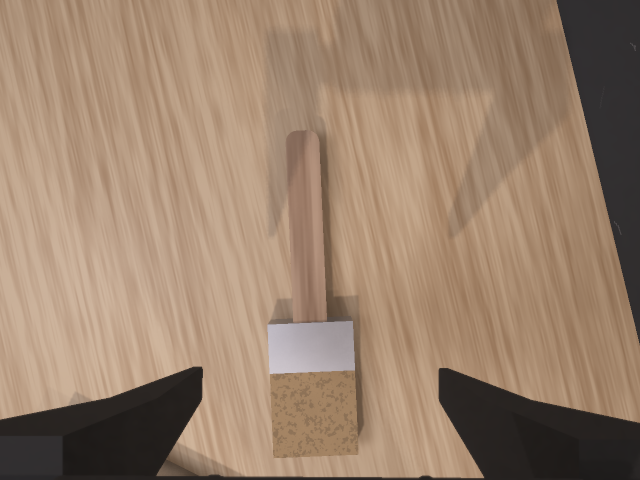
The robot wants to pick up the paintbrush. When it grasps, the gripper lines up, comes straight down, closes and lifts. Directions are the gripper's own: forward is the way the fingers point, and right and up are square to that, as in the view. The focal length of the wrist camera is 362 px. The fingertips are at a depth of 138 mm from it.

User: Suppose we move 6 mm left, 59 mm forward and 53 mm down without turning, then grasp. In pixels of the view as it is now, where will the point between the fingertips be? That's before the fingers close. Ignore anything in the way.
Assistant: (309, 439)

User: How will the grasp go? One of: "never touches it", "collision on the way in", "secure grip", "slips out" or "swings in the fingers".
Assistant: secure grip

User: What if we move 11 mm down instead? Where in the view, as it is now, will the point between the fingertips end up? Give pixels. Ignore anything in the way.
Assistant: (320, 412)

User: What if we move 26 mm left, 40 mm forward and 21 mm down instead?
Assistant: (268, 395)
